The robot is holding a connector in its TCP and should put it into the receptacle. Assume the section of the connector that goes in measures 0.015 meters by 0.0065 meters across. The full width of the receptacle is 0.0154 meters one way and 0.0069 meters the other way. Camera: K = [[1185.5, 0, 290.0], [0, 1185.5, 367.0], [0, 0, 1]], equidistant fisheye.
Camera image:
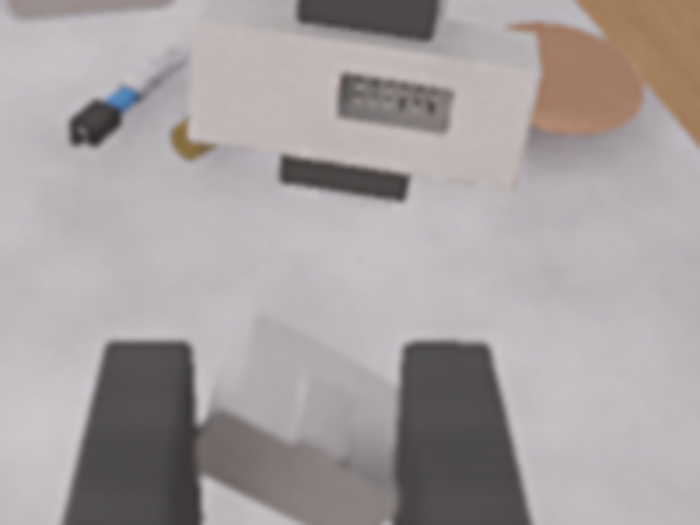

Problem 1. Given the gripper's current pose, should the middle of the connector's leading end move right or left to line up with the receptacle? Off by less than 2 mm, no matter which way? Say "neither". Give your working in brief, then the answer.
Leading end at (312, 371), receptacle at (394, 103)
Gap along the axis ≈ 62.8 mm
Pushed straight in, it lands at (370, 93)
Its miss has a component of 25.8 px left
Scale that way ≈ 7.53 px/mm
Offset = 25.8 / 7.53 = 3.4 mm
So: Right

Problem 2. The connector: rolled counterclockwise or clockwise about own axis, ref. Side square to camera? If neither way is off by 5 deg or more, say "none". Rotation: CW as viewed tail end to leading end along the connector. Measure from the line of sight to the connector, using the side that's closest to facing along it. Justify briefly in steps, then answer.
Across its leading end, its midline runs from (237, 331) to (384, 409)
Square to the camera, that would run from (228, 356) to (396, 386)
So it's rolled about 22° clockwise
So: Clockwise

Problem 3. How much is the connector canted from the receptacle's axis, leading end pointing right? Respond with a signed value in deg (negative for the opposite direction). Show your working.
Leading end at (312, 371)
10 mm back along its center line: (299, 443)
If it were straight, that would be at (297, 443)
The difference has a component of 2.4 px right
At about 12.34 px/mm, that's 2.4 / 12.34 = 0.2 mm
Its tail end leans asin(0.2 / 10) = 1° that way, so its leading end points left
So: -1

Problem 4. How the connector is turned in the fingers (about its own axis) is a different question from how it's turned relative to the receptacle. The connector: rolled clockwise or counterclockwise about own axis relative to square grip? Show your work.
Across its leading end, its midline runs from (237, 331) to (384, 409)
Square in the fingers, that would run from (227, 365) to (397, 377)
So it's rolled about 30° clockwise
So: Clockwise

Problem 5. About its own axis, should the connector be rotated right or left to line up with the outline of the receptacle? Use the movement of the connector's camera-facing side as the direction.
Left

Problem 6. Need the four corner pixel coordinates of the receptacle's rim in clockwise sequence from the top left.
(340, 71), (456, 89), (447, 136), (334, 118)

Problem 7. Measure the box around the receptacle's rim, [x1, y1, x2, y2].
[334, 71, 456, 136]

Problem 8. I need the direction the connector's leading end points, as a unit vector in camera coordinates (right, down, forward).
[0.12, -0.59, 0.80]

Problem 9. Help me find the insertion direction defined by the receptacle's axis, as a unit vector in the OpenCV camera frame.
[0.14, -0.58, 0.80]

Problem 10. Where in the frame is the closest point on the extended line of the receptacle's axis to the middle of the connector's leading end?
(349, 386)
